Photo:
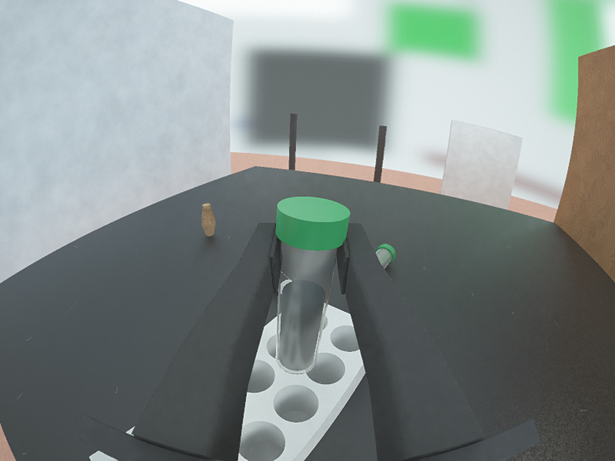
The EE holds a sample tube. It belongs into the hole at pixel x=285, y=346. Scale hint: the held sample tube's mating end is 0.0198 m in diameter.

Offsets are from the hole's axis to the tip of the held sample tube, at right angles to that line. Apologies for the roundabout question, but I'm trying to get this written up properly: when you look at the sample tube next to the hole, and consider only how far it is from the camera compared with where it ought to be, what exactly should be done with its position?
Move it farther from the camera
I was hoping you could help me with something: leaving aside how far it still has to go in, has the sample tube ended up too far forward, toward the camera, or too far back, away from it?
forward
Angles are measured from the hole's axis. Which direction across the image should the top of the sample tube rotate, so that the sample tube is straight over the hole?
Left
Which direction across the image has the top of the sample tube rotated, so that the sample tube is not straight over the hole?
Right
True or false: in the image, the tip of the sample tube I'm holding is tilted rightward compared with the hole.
False
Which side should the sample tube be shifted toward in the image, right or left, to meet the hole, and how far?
Left, 5.7 mm
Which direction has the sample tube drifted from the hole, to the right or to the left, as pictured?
It has drifted to the right.
